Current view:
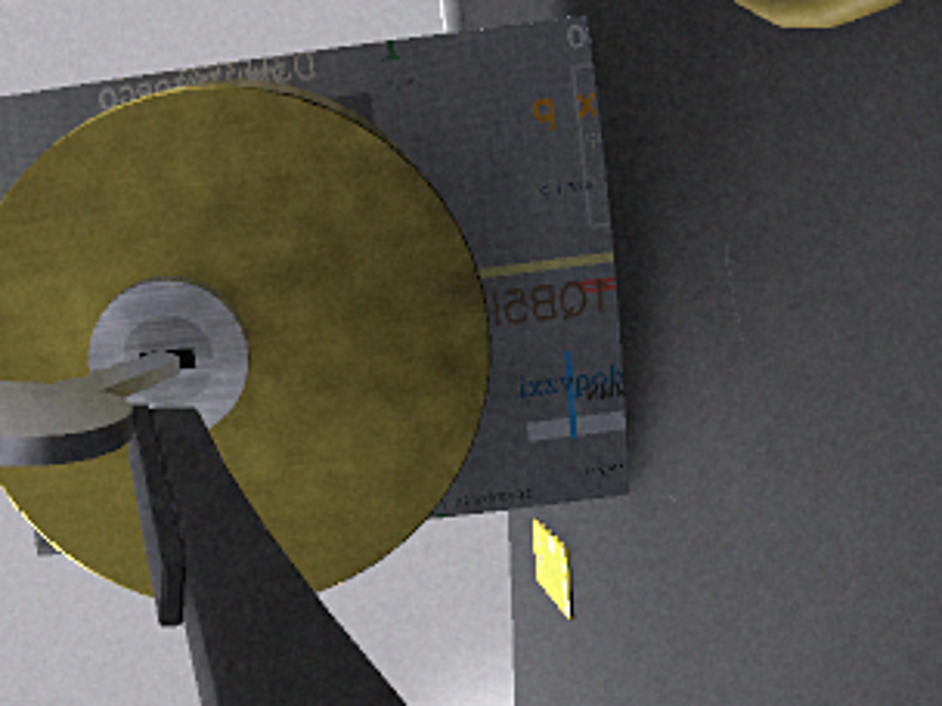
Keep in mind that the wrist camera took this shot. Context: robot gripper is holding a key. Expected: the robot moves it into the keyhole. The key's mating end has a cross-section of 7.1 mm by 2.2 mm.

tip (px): (165, 360)
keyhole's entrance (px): (167, 360)
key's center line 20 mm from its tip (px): (100, 386)
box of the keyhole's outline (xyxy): [139, 347, 196, 373]
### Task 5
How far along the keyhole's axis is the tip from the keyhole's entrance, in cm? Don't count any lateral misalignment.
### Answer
Hard to tell from nearly end-on: about 0.00 to 1.60 cm. A side view would help.
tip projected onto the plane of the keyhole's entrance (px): (165, 359)
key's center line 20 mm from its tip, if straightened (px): (147, 395)
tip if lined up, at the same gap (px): (167, 361)
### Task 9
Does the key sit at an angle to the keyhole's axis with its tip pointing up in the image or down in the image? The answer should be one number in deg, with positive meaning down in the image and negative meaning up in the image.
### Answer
2
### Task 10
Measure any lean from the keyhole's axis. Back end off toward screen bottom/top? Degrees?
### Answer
Toward screen top, 2°
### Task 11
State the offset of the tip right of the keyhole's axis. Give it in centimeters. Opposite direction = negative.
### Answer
-0.03
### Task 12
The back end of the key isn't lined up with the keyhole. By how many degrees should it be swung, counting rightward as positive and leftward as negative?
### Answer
+18°
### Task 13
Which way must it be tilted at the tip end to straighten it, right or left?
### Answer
left
